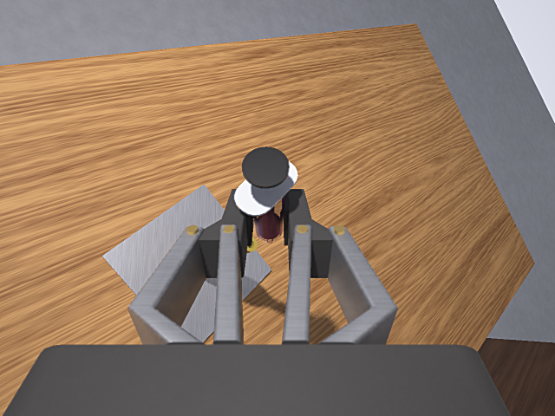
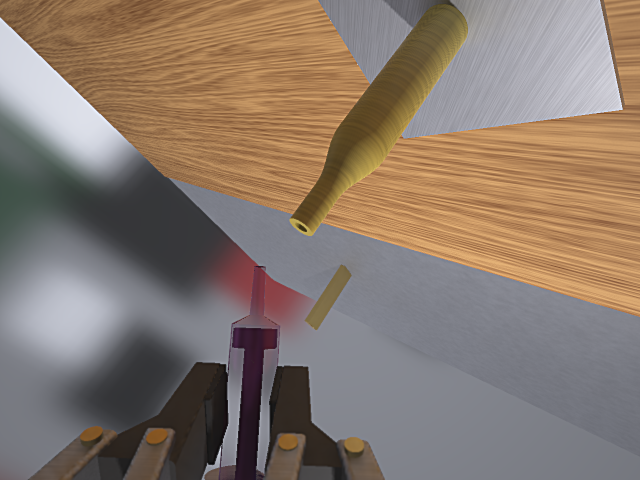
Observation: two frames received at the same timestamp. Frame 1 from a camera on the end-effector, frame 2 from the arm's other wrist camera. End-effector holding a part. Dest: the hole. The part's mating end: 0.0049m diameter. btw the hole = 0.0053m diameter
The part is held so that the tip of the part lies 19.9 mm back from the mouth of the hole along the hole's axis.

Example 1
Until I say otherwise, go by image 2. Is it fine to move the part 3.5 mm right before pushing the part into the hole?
No. Tilt the part's tail end 32° left, pivoting on its tip. Then make that move, and slide it straight in.
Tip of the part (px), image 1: (269, 240)
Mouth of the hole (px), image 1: (250, 244)
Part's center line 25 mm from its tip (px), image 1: (268, 224)
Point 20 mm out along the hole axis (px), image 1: (265, 239)
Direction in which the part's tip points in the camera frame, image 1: [0.00, 0.45, 0.89]
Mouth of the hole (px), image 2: (300, 227)
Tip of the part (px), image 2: (260, 266)
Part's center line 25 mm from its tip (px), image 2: (254, 342)
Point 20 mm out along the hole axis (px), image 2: (268, 272)
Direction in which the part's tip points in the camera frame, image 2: [0.04, -0.98, 0.20]
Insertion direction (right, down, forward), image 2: [0.54, -0.78, 0.31]
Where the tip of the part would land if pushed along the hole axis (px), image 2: (292, 221)
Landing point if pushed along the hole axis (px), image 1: (255, 245)

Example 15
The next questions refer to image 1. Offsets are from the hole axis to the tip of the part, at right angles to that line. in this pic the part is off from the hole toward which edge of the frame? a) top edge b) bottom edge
b

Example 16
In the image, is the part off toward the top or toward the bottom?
Bottom
